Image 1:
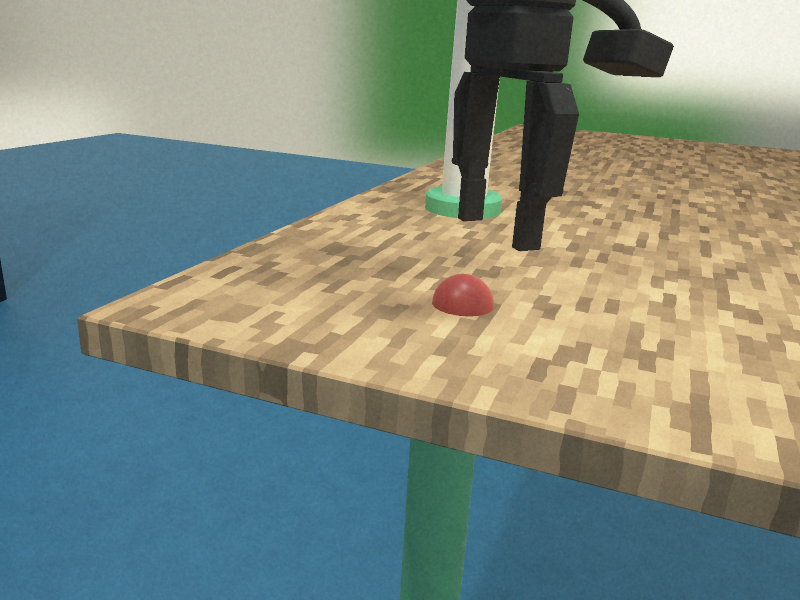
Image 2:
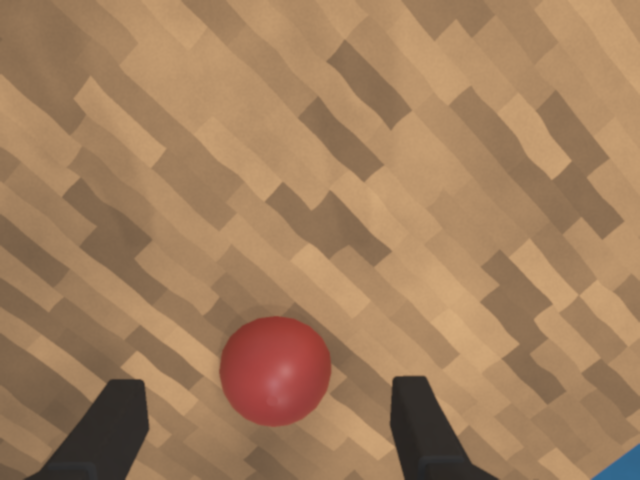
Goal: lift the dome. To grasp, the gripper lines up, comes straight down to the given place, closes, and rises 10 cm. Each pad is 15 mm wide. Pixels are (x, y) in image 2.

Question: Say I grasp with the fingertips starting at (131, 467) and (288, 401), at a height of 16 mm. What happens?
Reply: A finger hits the dome on the way in.
